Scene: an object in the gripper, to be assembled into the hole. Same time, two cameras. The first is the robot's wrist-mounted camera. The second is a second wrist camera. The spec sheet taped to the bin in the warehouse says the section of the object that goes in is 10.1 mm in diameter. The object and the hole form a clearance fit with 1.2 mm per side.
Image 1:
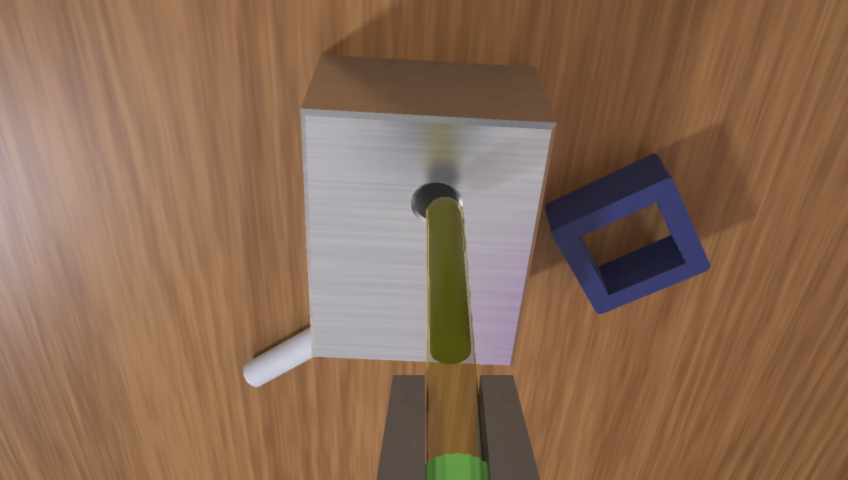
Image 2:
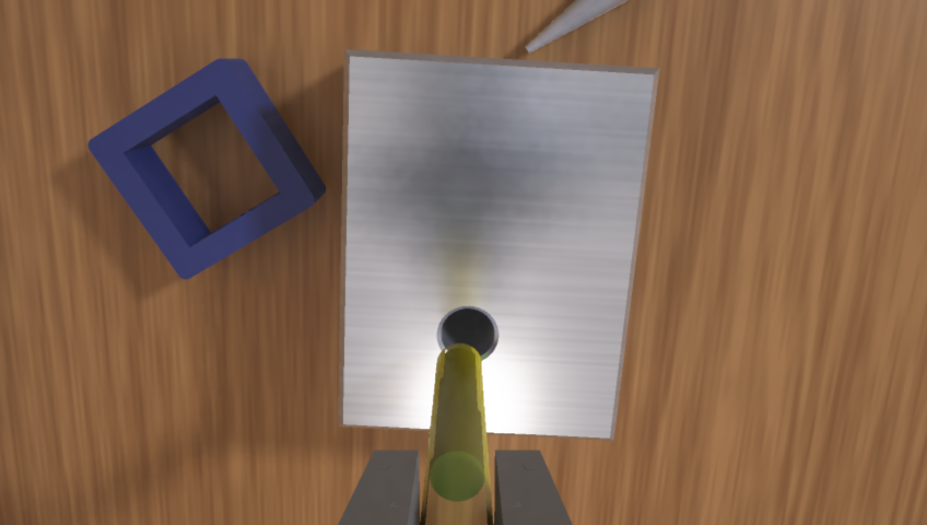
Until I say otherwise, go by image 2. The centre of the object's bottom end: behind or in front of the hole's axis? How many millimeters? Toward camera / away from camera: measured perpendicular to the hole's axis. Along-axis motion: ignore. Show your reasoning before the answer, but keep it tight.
Image 2: tip at [459, 363], hole at [467, 335]
Image 1: tip at [444, 211], hole at [436, 203]
Let g be the gap along the axis, d the offset away from image 2's camera, and s the offset to the right in image 2
s ≈ -2.0 mm
In image 2 it looks 6.1 mm out along the axis: 0.35 g + 0.93 d + 0.02 s = 6.1
In image 1 it looks 2.1 mm out along the axis: 0.52 g - 0.86 d - 0.02 s = 2.1
Solving: g = 9.2 mm, d = 3.2 mm
=> Behind, 3.2 mm
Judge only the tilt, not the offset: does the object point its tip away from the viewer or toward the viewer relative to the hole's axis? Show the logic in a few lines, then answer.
If it were straight, the object would be seen about 23° from end-on
It's seen about 20° from end-on
Its back end leans 23 - 20 = 3° toward the viewer, so its tip points away from the viewer
=> Away
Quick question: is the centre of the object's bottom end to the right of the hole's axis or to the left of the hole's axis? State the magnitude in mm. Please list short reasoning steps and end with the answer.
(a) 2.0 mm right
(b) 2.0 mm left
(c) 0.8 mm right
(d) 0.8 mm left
Tip at [459, 363], hole at [467, 335]
Gap along the axis ≈ 9.1 mm
Pushed straight in, it lands at [459, 348]
Its miss has a component of 8.6 px to the left
Scale that way ≈ 4.31 px/mm
Offset = 8.6 / 4.31 = 2.0 mm
=> b
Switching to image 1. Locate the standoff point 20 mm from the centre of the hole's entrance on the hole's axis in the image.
[437, 244]
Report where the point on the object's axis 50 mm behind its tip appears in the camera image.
[450, 348]
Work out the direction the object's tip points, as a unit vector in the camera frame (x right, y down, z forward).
[0.00, -0.60, 0.80]
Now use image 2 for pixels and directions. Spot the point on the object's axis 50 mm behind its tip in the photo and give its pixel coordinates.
[457, 474]
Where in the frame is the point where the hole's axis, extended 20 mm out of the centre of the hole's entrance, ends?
[468, 370]
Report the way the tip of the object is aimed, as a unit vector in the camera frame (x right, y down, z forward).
[0.00, -0.21, 0.98]
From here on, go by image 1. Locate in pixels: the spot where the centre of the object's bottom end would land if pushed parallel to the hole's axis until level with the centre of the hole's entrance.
[443, 194]
